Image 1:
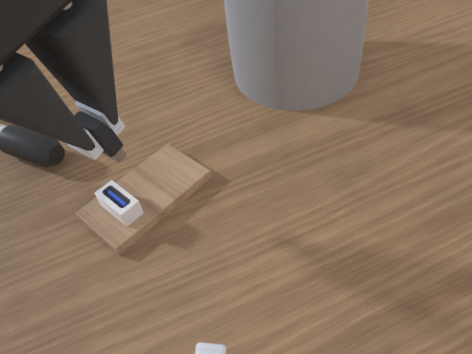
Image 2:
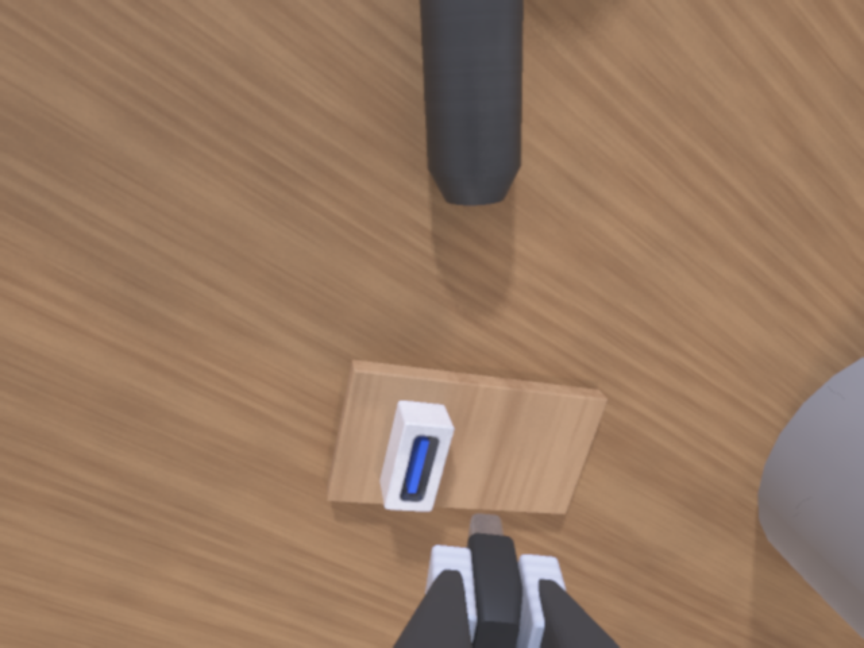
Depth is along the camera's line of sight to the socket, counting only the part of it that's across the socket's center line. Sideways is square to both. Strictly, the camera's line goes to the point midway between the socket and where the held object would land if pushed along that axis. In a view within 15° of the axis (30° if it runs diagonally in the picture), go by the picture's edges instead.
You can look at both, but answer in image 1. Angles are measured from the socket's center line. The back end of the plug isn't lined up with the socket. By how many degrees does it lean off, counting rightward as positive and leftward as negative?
-11°
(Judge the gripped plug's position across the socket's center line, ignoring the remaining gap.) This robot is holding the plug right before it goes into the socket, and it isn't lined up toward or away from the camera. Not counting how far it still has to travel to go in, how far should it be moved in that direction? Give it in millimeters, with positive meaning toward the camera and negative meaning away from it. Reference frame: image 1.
+3.0 mm
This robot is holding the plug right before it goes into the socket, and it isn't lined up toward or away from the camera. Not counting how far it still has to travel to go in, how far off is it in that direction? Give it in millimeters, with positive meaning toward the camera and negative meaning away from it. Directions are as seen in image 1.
-3.0 mm
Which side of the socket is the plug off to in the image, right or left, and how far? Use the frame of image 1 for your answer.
Right, 7.3 mm
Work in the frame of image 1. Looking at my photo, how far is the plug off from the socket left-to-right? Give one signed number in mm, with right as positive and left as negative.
+7.3 mm
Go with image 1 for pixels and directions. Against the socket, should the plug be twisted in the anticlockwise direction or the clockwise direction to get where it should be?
clockwise
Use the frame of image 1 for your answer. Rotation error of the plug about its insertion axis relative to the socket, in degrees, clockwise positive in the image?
-6
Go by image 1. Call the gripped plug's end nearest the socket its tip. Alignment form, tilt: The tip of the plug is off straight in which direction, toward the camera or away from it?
The tip is off straight by 4° away from the camera.
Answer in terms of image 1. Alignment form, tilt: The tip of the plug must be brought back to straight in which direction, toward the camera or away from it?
The tip must be brought back 4° toward the camera.
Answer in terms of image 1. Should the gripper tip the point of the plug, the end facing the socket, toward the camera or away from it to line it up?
Toward the camera
